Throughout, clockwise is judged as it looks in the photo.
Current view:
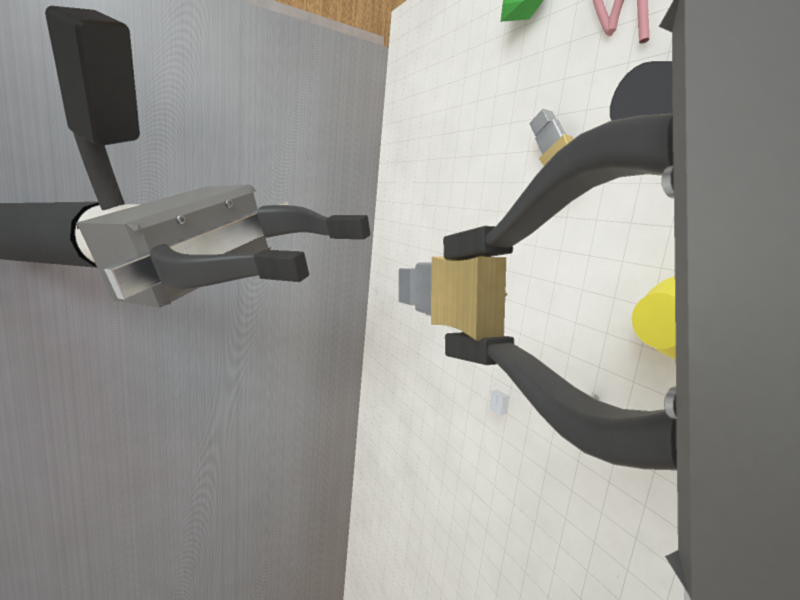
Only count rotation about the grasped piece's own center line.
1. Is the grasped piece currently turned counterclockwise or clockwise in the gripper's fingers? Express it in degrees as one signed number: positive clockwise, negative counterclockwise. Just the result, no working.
-1
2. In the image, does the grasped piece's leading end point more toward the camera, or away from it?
Away
